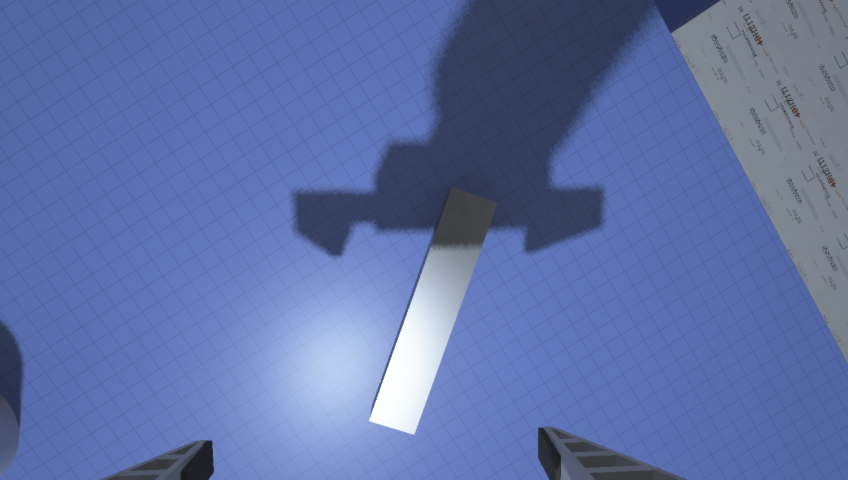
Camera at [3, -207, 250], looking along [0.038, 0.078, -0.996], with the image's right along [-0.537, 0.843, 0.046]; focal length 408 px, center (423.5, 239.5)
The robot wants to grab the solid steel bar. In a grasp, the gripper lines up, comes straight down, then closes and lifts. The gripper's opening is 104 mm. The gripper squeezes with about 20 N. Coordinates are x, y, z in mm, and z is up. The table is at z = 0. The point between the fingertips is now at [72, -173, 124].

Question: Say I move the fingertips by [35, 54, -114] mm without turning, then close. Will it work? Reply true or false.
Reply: false

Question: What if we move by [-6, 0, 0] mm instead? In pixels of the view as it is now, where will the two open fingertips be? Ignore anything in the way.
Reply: [222, 441] and [547, 428]

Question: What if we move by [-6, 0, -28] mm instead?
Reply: [255, 399] and [522, 390]

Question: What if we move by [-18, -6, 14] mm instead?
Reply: [204, 422] and [569, 409]

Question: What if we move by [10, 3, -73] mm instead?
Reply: [276, 387] and [483, 380]

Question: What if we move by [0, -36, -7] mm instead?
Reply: [126, 387] and [442, 377]
